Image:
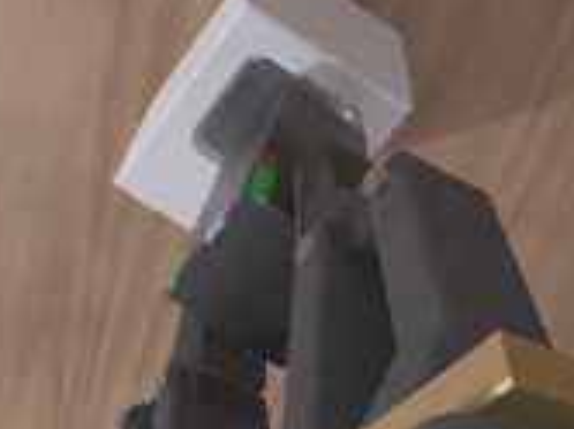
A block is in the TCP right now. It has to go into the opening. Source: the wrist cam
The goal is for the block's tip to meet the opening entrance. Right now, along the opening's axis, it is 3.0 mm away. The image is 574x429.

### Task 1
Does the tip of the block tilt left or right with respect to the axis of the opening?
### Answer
Right
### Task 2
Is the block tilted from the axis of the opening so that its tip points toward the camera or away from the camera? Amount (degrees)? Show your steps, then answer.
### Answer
Tip at (296, 145)
50 mm back along its center line: (275, 243)
If it were straight, that would be at (279, 285)
The difference has a component of 38.3 px toward the camera
At about 4.29 px/mm, that's 38.3 / 4.29 = 8.9 mm
Its rear end leans asin(8.9 / 50) = 10° that way, so its tip points away from the camera
Answer: Away, 10°
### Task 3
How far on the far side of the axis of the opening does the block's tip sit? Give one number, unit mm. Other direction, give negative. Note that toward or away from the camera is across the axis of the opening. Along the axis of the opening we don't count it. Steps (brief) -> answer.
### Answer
Tip at (296, 145), opening at (276, 132)
Gap along the axis ≈ 3.0 mm
Pushed straight in, it lands at (297, 139)
Its miss has a component of 3.9 px away from the camera
Scale that way ≈ 3.64 px/mm
Offset = 3.9 / 3.64 = 1.1 mm
Answer: +1.1
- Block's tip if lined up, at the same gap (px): (275, 138)
